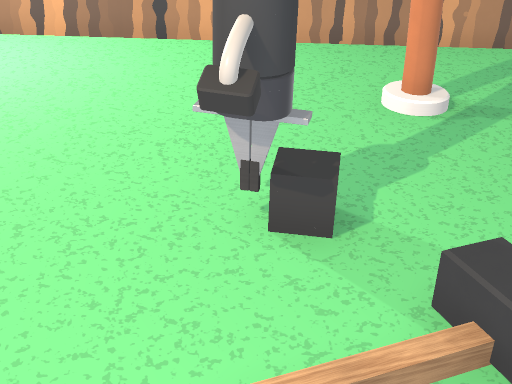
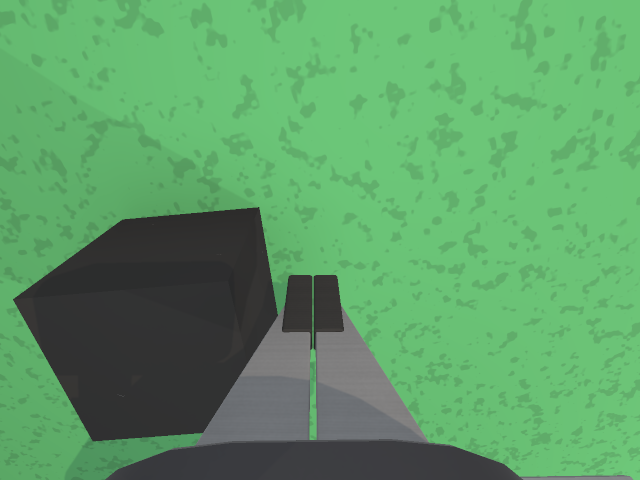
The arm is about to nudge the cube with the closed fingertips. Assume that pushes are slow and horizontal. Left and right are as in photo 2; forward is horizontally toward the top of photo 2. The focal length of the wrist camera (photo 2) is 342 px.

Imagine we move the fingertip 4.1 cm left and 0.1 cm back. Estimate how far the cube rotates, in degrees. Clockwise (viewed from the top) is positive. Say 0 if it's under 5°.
-20
